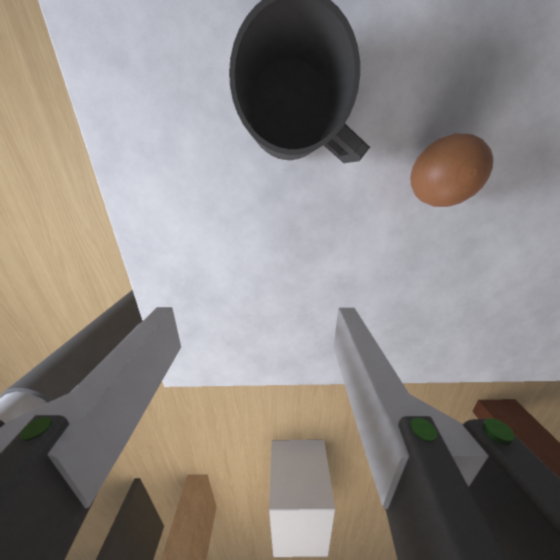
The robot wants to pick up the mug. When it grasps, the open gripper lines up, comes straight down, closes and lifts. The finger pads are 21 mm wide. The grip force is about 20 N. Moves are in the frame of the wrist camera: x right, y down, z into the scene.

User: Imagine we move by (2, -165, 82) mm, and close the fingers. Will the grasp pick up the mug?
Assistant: Yes

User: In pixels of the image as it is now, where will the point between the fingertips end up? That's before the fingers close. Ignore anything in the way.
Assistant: (269, 93)

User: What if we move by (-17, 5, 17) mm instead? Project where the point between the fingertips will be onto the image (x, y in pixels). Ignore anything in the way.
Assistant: (225, 330)

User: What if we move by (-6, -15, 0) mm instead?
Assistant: (241, 292)

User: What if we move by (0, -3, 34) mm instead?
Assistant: (262, 310)

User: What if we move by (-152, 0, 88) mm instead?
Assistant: (78, 305)

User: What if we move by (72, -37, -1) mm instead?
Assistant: (427, 240)

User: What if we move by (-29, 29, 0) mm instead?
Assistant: (188, 396)

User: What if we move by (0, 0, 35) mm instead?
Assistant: (262, 315)

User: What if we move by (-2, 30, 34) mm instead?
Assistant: (258, 369)
